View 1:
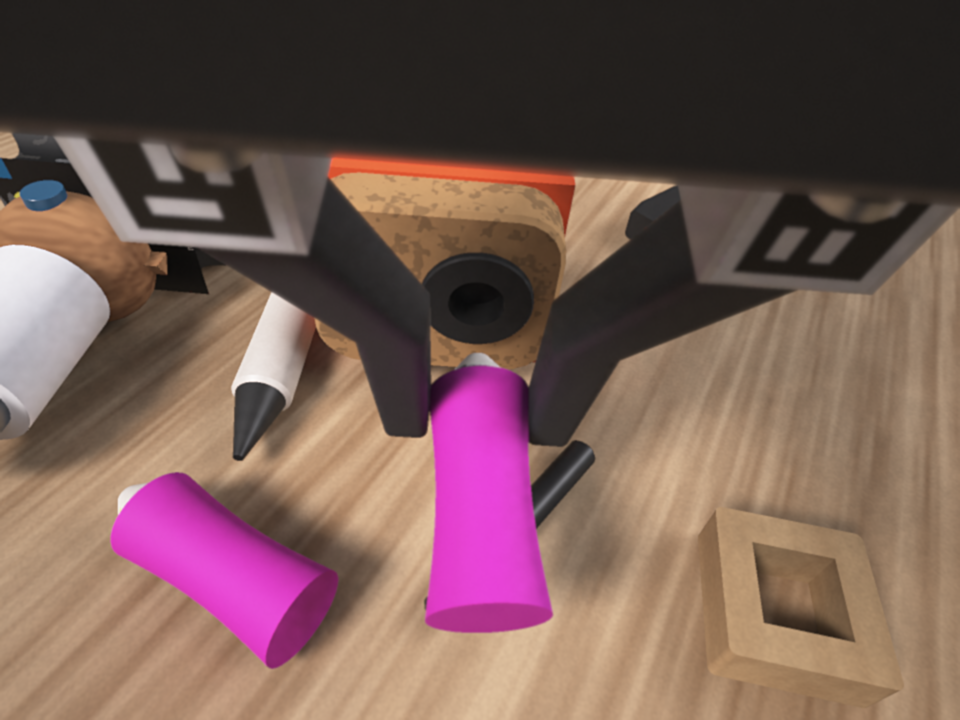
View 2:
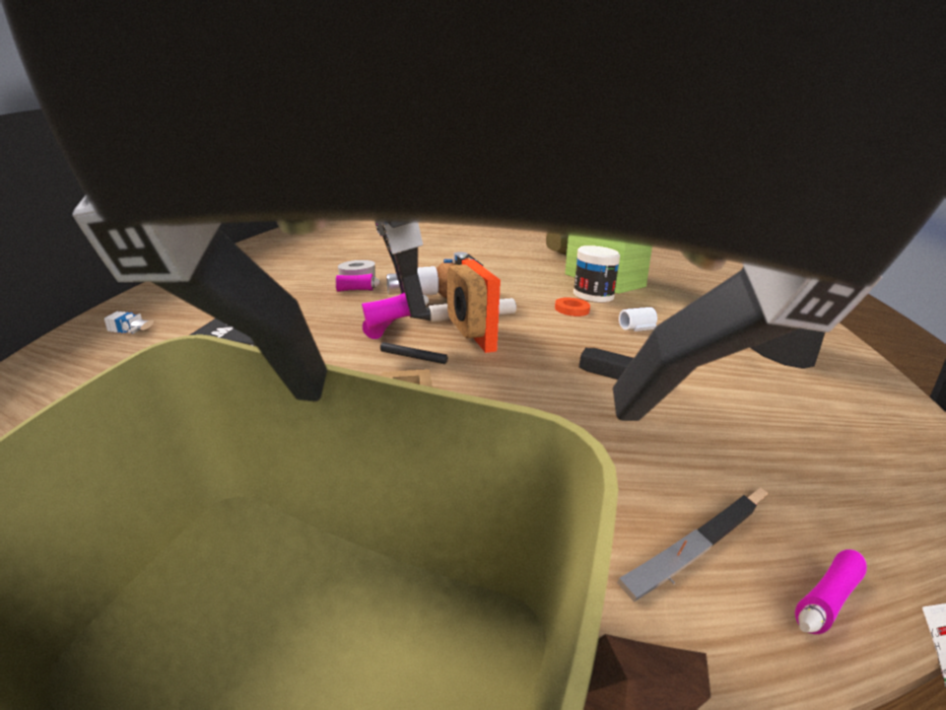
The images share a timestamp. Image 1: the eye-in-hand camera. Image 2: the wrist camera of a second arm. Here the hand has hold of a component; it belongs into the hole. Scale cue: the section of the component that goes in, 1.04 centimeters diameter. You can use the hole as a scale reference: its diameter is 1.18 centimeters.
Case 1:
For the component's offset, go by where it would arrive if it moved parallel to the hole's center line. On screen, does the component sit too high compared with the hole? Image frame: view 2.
Yes
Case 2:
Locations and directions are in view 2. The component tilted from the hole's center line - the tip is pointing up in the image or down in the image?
Up
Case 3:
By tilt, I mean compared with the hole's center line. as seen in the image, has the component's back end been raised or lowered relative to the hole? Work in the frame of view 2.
it's been lowered.
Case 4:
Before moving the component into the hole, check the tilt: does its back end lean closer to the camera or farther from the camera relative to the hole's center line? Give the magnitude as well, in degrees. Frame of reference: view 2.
1.3° closer
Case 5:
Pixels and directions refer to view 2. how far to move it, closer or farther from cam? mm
farther, 2 mm
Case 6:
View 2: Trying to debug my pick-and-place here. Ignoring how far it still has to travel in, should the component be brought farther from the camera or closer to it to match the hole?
Farther
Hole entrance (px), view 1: [476, 304]
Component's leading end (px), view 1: [476, 360]
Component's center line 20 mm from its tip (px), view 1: [481, 464]
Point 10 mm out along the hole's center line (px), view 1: [474, 338]
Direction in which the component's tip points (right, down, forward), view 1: [-0.04, -0.81, 0.59]
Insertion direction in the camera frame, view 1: [0.02, -0.72, 0.70]
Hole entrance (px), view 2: [458, 304]
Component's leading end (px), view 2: [427, 299]
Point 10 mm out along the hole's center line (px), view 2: [444, 305]
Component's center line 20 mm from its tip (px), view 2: [398, 307]
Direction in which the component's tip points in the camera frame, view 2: [0.91, -0.28, 0.30]
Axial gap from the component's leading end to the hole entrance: 21 mm
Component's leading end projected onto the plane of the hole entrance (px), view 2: [458, 296]
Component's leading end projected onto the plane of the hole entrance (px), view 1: [479, 282]
